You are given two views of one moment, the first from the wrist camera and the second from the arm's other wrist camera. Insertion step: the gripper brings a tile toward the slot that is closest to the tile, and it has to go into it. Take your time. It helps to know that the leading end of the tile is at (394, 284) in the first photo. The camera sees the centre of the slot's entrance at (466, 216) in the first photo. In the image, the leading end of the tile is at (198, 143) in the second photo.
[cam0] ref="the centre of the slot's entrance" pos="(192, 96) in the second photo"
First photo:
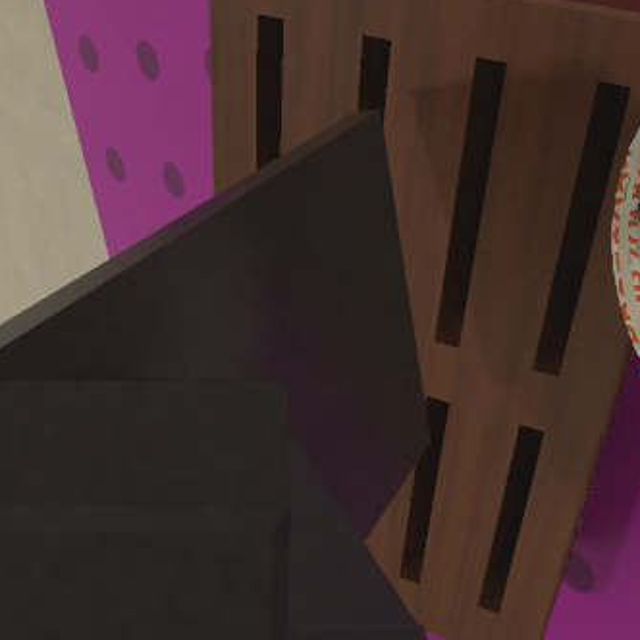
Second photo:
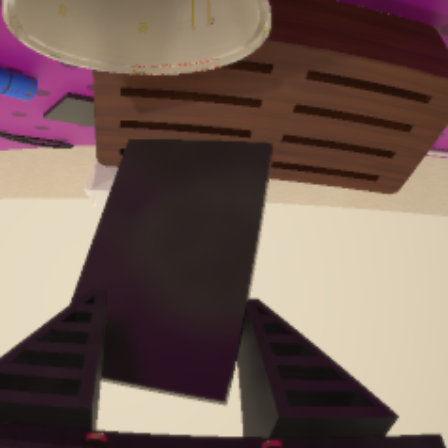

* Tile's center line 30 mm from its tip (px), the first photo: (311, 371)
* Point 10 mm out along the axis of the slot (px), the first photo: (446, 250)
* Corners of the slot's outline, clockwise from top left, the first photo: (476, 56), (507, 63), (459, 348), (434, 341)
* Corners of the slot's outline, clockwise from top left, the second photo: (120, 87), (263, 99), (260, 108), (120, 96)
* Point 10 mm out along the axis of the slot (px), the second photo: (193, 116)
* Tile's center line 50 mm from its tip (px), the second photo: (164, 272)
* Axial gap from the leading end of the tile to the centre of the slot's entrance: 18 mm
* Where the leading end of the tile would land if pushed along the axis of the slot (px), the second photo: (196, 106)
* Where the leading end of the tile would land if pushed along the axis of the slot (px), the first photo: (434, 221)
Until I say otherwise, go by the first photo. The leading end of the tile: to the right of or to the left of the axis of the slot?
Left
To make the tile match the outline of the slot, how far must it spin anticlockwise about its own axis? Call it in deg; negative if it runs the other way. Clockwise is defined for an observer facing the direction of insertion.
-19
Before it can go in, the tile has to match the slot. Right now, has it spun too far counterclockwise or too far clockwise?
counterclockwise
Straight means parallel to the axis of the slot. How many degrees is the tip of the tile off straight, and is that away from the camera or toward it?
11°, away from the camera
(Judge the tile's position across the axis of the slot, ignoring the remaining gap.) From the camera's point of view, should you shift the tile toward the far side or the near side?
The near side
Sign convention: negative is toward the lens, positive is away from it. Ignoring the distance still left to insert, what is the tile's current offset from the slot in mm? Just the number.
4
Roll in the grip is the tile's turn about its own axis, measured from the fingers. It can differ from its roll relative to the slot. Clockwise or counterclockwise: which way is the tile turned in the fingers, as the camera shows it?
counterclockwise
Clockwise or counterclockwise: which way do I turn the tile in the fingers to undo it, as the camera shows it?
clockwise
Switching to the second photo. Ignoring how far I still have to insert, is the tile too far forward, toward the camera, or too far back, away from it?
It's too far back.
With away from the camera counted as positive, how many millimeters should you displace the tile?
-5 mm
